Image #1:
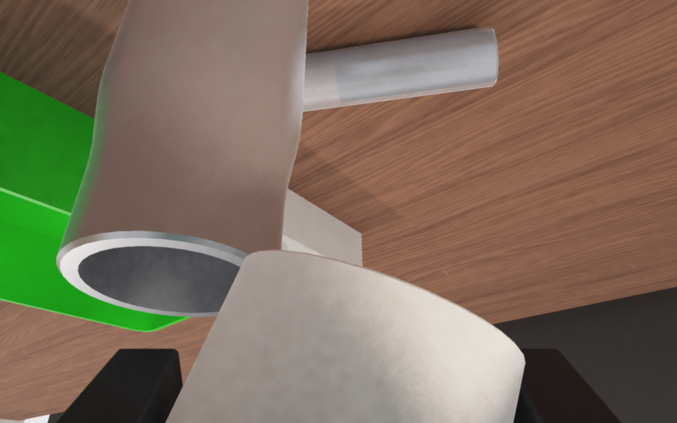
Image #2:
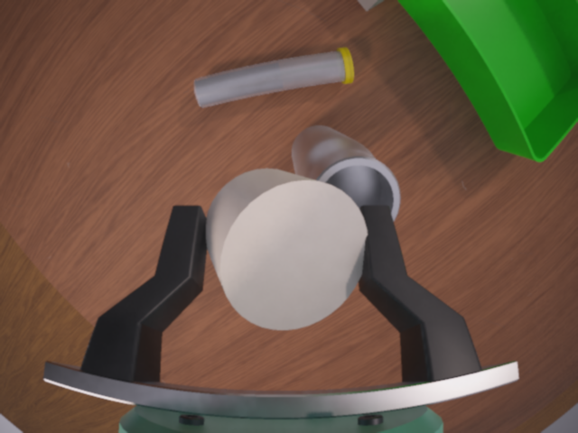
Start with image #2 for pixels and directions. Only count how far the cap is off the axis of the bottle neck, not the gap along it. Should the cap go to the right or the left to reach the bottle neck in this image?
The right
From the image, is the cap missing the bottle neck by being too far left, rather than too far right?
Yes
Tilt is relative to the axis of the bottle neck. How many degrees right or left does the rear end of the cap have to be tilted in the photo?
22° left.
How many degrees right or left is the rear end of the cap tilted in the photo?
22° right.
